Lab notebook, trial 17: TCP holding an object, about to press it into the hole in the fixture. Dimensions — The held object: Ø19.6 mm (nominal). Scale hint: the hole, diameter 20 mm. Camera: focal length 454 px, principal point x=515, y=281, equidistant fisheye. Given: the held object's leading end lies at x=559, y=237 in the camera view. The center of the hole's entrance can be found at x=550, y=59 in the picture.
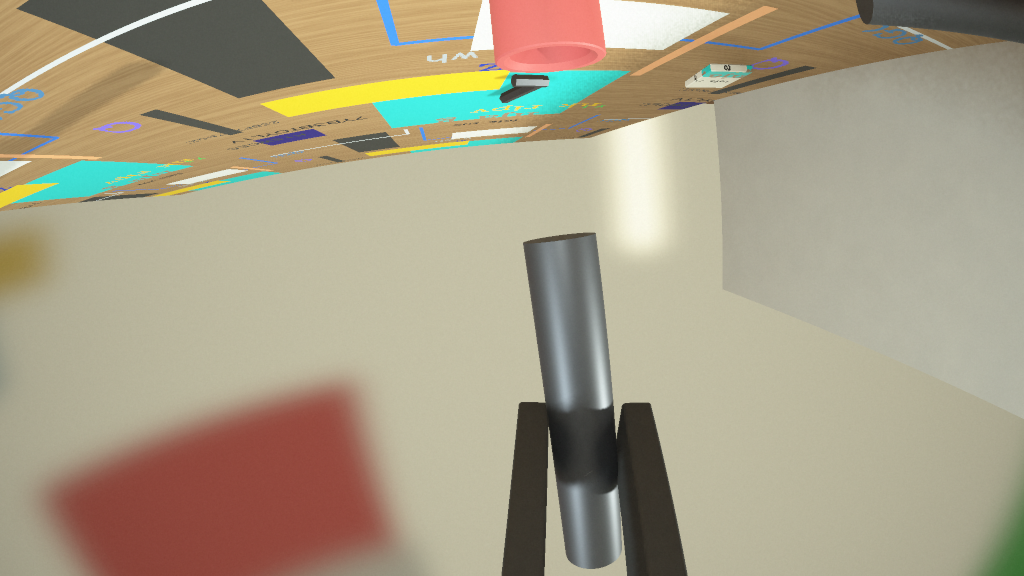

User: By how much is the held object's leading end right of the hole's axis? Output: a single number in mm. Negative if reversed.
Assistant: -2.1

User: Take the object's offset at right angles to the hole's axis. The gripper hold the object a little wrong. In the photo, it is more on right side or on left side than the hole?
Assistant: Left side

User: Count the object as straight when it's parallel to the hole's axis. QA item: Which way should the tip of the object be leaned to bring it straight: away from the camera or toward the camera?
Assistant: The tip should be leaned 3° toward the camera.

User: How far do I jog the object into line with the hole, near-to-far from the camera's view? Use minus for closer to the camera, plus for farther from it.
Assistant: -8.0 mm
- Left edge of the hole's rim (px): x=510, y=63
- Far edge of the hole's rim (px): x=551, y=69
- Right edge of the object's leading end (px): x=595, y=233
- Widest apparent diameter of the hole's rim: 81 px
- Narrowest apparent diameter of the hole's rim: 21 px
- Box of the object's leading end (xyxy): [523, 232, 595, 243]
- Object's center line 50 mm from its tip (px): x=580, y=409
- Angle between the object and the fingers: 73°
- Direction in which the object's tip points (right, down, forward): [-0.14, -0.98, -0.16]
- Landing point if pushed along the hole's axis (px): x=543, y=68
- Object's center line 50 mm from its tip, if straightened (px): x=570, y=406
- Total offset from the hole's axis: 8.3 mm
